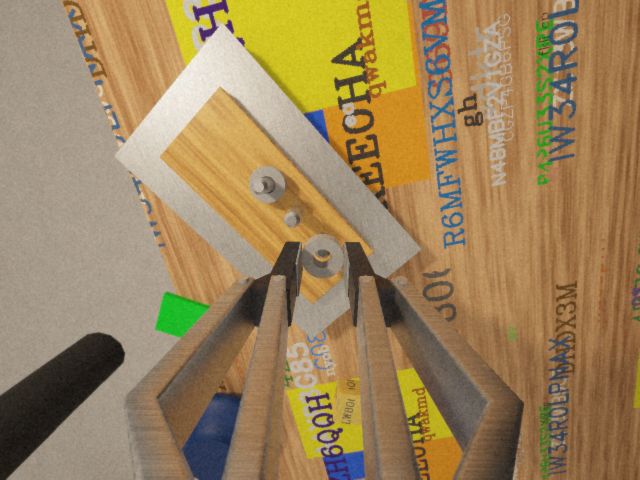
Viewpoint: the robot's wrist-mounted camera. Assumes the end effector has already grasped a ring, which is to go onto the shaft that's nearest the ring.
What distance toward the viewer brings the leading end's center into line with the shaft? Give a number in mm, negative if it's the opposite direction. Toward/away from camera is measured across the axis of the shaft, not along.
0

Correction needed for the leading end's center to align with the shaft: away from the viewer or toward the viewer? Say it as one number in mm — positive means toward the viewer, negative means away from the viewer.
0
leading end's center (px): [322, 252]
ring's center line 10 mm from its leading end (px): [322, 257]
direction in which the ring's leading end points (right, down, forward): [0.01, -0.26, 0.97]
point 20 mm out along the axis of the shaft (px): [322, 262]
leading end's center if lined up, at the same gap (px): [322, 252]
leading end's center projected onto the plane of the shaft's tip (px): [322, 252]
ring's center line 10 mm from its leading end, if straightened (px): [322, 257]
